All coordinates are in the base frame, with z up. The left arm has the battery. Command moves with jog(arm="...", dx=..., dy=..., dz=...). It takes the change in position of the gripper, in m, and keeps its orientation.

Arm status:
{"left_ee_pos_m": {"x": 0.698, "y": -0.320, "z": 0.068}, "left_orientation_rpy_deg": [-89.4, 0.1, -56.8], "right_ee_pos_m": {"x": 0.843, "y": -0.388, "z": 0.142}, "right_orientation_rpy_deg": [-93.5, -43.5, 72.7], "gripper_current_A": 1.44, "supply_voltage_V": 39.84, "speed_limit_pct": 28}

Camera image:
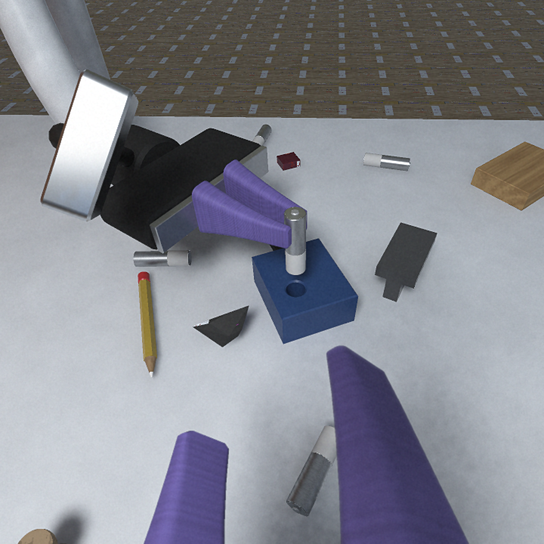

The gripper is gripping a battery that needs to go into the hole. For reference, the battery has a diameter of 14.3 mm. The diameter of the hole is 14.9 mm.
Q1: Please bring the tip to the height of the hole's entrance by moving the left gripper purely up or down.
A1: jog(arm="left", dx=0.000, dy=0.000, dz=-0.022)

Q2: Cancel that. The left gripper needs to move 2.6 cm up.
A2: jog(arm="left", dx=0.000, dy=0.000, dz=0.026)
